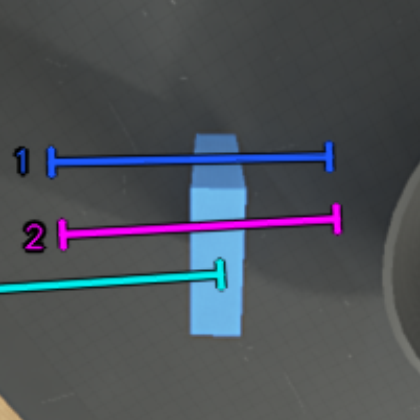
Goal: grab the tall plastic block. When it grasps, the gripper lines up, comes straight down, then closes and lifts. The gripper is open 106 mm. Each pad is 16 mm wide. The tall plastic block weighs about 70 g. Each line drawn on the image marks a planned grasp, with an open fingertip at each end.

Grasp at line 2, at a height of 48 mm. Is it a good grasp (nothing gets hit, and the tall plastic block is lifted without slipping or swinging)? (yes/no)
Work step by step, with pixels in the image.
Open fingertips: (62, 234) and (336, 219)
Way in: clear.
The fingers overlap it by 39 mm from their tips.
Width at the pads: 20 mm
Once gripped, the pads press on it head-on.
Weight: about 70 g
Center of mass: (215, 222), 0 mm horizontally from the middle of where it's gripped
The pads can hold that.
Answer: yes
